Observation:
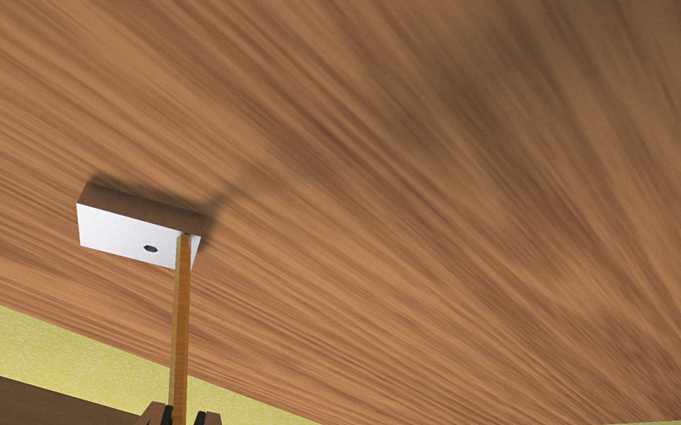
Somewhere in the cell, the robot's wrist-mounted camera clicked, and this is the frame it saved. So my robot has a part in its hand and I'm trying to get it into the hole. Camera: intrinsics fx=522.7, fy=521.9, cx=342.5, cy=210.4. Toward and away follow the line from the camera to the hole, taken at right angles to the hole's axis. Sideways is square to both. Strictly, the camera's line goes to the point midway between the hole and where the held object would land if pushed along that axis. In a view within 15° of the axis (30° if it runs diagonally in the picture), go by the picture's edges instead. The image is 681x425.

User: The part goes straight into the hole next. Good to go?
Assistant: No. Tilt the part's rear end 11.6° left and 11.1° to the far side, pivoting on its tip. Move the part 8 mm left and 14 mm to the far side. Then guide it straight in.
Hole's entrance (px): (150, 248)
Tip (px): (184, 237)
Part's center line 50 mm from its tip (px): (177, 411)
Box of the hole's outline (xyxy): [143, 245, 158, 252]
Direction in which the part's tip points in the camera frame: [-0.16, -0.76, 0.63]

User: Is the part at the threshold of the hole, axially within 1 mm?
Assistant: Yes
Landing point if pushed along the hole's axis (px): (184, 235)
